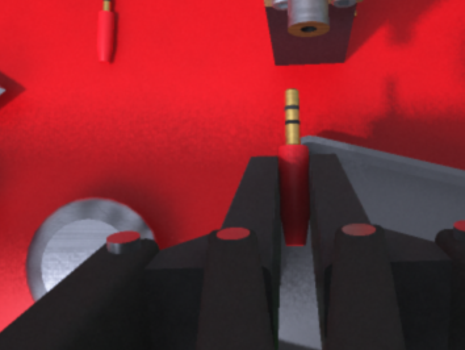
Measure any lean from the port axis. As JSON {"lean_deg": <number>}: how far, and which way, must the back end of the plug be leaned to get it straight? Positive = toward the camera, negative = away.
{"lean_deg": -2.6}
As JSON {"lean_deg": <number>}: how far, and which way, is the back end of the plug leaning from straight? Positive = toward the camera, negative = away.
{"lean_deg": 2.6}
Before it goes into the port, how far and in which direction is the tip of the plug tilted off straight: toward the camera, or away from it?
2.6° away from the camera
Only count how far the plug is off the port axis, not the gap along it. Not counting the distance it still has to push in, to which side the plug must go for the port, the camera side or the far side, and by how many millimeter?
To the camera side, 2 mm.
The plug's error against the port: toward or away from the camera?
Away
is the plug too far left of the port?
yes
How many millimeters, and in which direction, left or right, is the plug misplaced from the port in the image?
5 mm, left
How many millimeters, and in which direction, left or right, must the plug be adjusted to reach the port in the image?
5 mm, right
